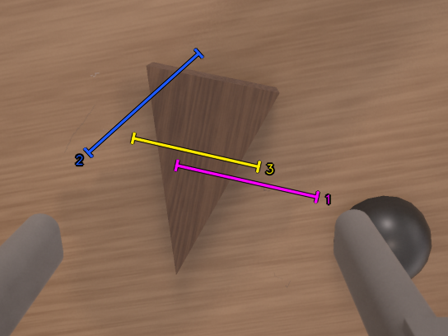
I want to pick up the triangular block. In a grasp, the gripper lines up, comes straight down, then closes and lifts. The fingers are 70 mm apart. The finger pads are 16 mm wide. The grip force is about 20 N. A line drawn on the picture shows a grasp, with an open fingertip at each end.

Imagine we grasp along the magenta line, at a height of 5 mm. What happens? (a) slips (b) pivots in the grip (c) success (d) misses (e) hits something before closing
e
